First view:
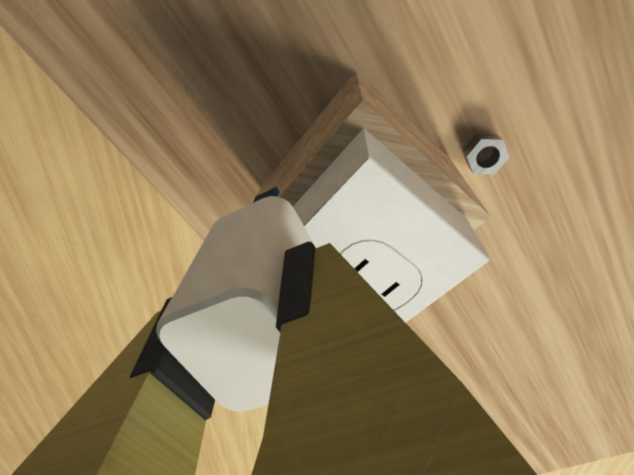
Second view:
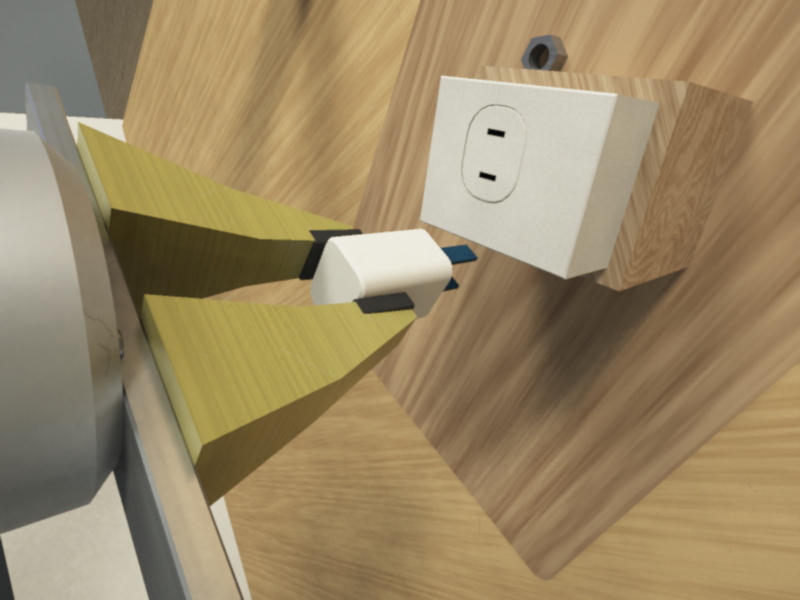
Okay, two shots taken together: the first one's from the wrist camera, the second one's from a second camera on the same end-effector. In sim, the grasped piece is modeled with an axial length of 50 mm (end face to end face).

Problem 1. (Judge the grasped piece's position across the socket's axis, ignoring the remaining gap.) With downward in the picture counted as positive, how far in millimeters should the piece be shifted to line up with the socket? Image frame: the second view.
-33.5 mm
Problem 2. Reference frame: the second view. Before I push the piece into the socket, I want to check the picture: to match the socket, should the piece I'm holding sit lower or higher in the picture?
higher
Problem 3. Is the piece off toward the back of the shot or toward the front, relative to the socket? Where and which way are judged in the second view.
Toward the back
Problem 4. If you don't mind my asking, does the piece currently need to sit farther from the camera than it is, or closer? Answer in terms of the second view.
closer
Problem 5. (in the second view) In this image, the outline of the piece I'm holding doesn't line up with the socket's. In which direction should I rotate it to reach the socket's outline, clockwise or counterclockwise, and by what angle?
Counterclockwise, 24.4°.
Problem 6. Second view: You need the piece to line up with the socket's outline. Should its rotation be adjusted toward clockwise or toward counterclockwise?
It should be adjusted toward counterclockwise.
